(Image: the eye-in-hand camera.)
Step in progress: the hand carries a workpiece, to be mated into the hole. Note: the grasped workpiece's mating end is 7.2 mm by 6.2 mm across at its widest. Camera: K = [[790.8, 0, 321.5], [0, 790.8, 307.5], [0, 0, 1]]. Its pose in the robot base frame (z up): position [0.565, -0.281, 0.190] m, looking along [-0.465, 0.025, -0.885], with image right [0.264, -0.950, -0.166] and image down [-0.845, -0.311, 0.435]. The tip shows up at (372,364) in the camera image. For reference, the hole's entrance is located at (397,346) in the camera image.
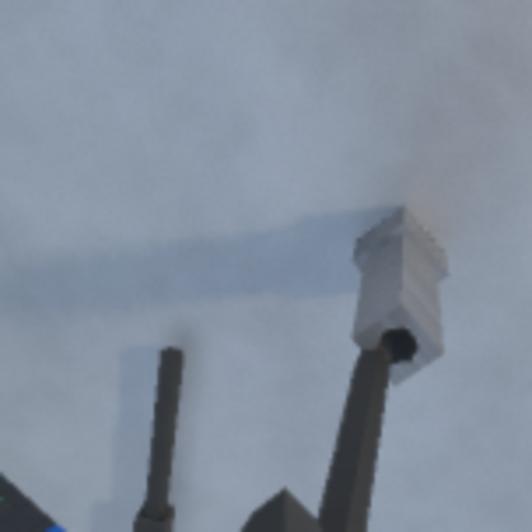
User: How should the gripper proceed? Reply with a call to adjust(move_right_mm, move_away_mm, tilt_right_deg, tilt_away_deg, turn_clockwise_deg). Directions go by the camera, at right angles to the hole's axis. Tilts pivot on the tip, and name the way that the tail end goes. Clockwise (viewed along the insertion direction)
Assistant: adjust(4.5, -3.2, 3, 0, 0)
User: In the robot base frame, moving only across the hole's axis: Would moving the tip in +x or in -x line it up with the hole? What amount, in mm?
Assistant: 4 mm +x
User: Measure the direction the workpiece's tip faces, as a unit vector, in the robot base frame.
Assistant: [-0.06, 0.00, -1.00]
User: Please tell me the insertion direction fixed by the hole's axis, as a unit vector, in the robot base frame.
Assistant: [-0.07, 0.05, -1.00]
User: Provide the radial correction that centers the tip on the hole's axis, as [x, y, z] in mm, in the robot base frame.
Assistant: [4.2, -3.6, -0.5]
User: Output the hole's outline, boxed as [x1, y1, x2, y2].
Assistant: [376, 328, 418, 364]
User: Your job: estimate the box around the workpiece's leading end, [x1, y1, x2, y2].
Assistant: [354, 348, 390, 379]
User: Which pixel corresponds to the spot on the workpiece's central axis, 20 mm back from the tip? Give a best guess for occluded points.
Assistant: (362,418)
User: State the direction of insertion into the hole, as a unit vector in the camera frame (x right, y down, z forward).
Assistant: [0.10, -0.39, 0.92]
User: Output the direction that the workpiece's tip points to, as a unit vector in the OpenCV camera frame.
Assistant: [0.15, -0.38, 0.91]
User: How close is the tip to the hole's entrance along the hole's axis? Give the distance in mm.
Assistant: 2 mm
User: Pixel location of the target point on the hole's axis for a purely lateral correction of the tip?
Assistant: (397,351)
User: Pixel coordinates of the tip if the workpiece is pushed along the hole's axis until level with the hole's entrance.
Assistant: (373,359)
